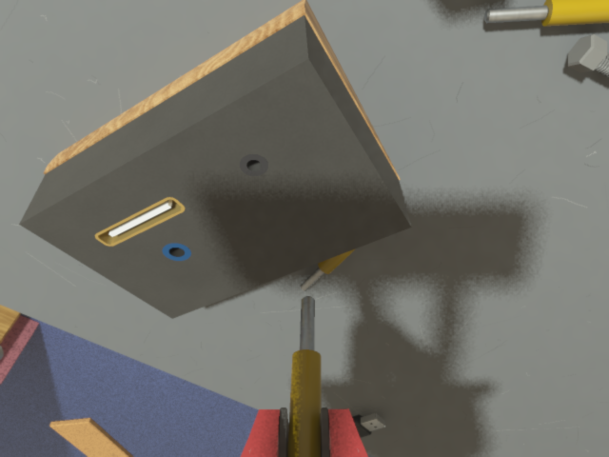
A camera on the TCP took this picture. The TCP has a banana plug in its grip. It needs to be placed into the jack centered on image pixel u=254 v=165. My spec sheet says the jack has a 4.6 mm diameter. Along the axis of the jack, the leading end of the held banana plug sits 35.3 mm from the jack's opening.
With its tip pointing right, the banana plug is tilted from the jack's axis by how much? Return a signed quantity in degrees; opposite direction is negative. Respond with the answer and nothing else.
4
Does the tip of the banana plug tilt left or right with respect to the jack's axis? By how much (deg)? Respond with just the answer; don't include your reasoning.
4° right
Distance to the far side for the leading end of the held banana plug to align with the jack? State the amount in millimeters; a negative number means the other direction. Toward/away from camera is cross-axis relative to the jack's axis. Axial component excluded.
-20.8
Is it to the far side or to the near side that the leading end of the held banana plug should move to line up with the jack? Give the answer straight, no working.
near side
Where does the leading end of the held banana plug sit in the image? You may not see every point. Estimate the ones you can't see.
(308, 298)
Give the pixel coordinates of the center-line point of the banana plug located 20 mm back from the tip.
(306, 363)
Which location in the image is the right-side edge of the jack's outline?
(261, 165)
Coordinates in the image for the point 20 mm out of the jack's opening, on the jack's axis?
(251, 211)
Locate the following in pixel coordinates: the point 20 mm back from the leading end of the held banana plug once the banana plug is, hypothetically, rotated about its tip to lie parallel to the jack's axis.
(311, 363)
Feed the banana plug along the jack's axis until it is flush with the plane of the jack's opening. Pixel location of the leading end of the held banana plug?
(303, 212)
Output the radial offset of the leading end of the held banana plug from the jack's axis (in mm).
26.2
